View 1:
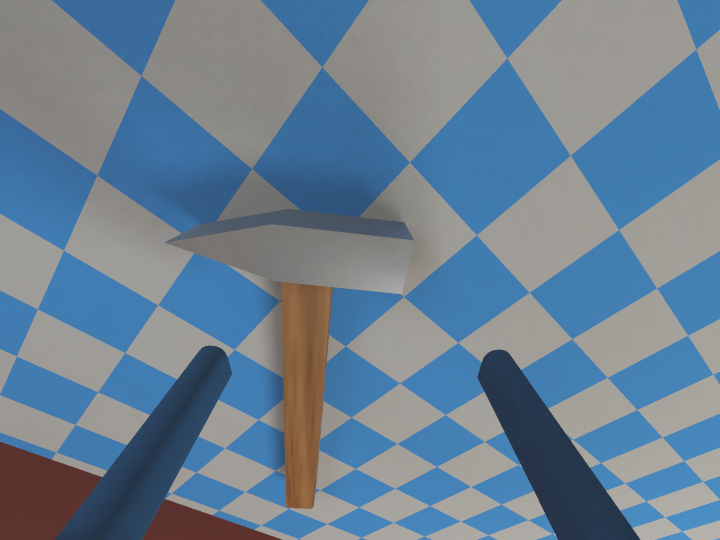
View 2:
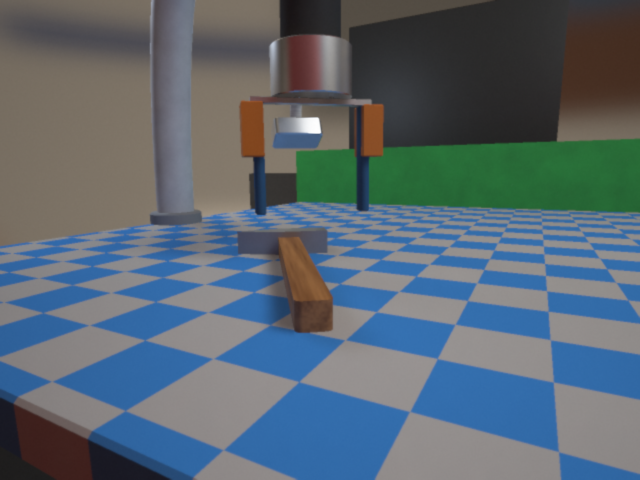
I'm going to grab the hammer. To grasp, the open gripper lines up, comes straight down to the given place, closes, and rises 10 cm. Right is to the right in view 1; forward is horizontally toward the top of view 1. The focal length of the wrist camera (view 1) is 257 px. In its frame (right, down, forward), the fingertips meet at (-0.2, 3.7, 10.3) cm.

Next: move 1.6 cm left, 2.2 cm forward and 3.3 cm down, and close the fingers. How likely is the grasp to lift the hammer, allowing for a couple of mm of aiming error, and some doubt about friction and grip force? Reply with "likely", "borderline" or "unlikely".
likely
